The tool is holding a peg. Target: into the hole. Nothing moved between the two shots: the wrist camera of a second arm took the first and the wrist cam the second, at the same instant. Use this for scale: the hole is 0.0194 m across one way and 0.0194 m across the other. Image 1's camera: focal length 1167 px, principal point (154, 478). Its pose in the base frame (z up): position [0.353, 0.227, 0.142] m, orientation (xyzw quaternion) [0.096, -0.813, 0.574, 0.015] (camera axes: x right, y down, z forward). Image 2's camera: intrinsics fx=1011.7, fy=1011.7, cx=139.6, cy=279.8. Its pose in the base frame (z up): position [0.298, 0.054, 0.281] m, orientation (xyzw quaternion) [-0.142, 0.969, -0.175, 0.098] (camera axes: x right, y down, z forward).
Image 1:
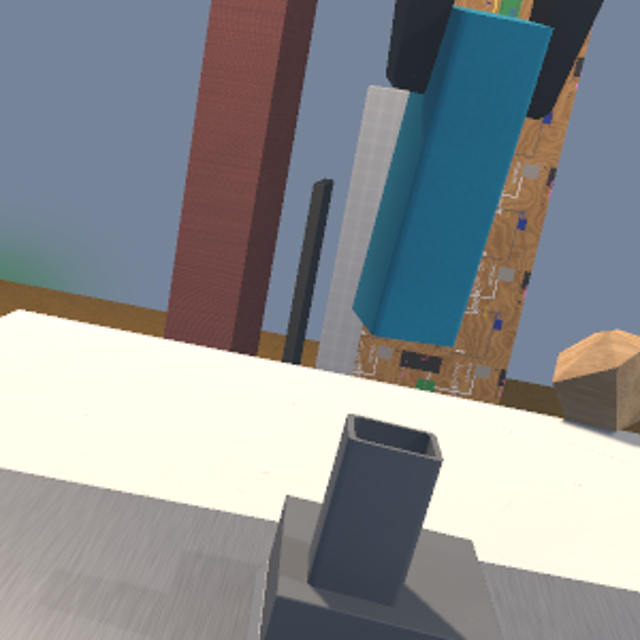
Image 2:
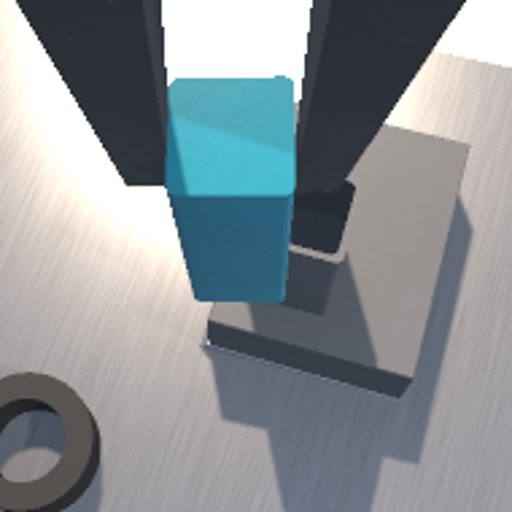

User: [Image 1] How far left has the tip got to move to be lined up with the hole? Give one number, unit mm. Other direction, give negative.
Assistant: -5.1
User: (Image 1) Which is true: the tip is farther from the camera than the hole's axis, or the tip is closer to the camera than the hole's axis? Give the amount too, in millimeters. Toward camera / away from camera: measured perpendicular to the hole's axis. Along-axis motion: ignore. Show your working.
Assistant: Image 1: tip at (401, 326), hole at (393, 436)
Image 2: tip at (239, 258), hole at (306, 209)
Let g be the gap along the axis, d the offset away from image 1's camera, and s the offset to the right in image 1
s ≈ -5.1 mm
In image 1 it looks 22.3 mm out along the axis: 0.96 g + 0.27 d = 22.3
In image 2 it looks -12.0 mm out along the axis: 0.42 g + 0.89 d - 0.19 s = -12.0
Solving: g = 31.5 mm, d = -29.4 mm
=> 29.4 mm closer
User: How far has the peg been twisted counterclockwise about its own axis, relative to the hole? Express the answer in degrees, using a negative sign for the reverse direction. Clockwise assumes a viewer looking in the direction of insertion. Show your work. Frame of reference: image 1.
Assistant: Across its tip, its midline runs from (361, 321) to (441, 332)
Matched to the hole, that would run from (359, 317) to (443, 336)
So it's rolled about 15° counterclockwise
=> 15
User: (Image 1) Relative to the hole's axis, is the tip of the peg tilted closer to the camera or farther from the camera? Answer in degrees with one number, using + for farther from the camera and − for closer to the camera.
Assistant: 6
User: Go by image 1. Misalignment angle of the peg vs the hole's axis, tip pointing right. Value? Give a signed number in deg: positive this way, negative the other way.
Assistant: 0
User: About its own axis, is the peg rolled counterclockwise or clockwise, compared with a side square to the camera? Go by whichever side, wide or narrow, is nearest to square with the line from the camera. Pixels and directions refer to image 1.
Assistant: counterclockwise
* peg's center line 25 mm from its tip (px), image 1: (435, 209)
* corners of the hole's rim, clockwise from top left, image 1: (353, 415), (430, 434), (436, 458), (355, 438)
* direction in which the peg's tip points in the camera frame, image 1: [-0.18, 0.88, 0.44]
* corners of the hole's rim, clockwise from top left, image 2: (277, 163), (357, 183), (337, 256), (255, 234)
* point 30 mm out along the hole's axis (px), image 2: (318, 148)
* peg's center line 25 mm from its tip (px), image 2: (236, 218)
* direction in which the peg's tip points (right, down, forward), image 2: [0.12, 0.26, 0.96]
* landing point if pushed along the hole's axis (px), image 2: (237, 309)
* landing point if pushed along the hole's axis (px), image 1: (361, 464)
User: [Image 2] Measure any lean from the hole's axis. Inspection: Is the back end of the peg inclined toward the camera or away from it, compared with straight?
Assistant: The back end is inclined 6° toward the camera.
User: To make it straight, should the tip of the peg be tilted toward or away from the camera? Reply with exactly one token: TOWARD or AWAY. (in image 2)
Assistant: TOWARD
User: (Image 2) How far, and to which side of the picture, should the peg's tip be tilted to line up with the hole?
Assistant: 2° to the left
